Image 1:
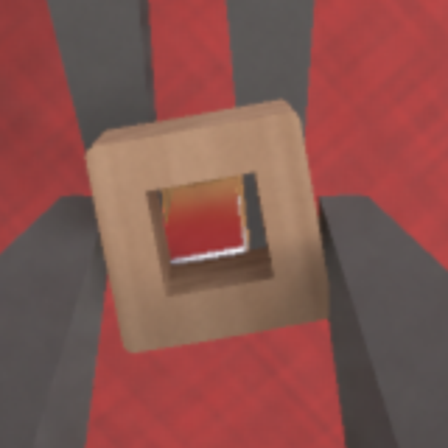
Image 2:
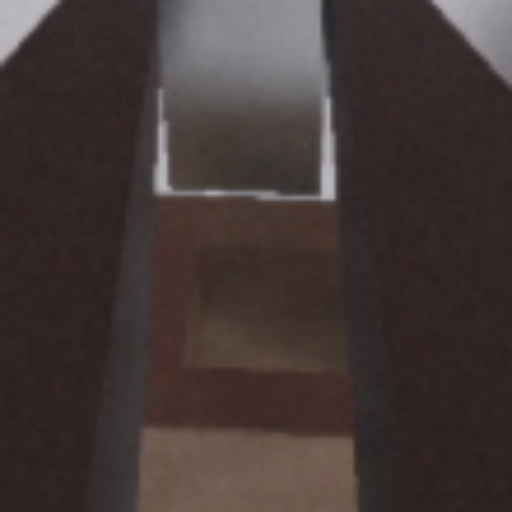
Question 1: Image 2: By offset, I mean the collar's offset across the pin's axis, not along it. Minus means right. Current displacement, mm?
-1.4 mm

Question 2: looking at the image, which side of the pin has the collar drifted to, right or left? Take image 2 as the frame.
right

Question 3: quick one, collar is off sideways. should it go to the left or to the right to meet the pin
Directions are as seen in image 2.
to the left

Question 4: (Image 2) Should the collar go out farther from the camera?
Yes

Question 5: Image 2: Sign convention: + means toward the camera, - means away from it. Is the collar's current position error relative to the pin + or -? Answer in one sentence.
The error is +.

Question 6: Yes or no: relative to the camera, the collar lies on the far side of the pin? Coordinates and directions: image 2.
No
